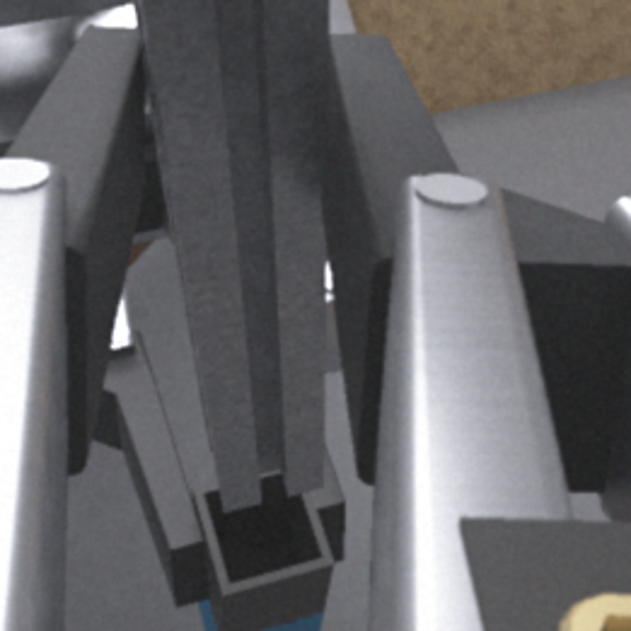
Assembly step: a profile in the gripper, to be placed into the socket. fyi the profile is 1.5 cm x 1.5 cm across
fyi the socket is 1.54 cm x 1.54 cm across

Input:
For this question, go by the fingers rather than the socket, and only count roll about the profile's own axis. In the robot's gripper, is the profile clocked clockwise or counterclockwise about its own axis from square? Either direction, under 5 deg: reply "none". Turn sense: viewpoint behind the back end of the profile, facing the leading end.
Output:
Counterclockwise
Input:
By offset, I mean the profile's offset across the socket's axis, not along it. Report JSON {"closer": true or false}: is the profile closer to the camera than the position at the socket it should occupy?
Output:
{"closer": false}
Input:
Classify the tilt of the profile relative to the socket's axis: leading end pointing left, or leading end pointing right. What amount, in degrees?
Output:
4 deg right
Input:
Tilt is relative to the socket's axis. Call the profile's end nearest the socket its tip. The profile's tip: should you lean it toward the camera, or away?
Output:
toward
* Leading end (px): [262, 452]
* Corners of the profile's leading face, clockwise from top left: [203, 418], [298, 395], [324, 487], [224, 512]
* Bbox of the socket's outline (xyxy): [203, 468, 323, 584]
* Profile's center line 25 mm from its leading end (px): [256, 379]
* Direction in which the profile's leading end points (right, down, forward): [0.04, 0.61, 0.79]
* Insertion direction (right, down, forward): [-0.03, 0.66, 0.75]
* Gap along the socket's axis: 20.0 mm
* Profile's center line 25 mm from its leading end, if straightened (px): [269, 368]
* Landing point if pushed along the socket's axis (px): [257, 508]
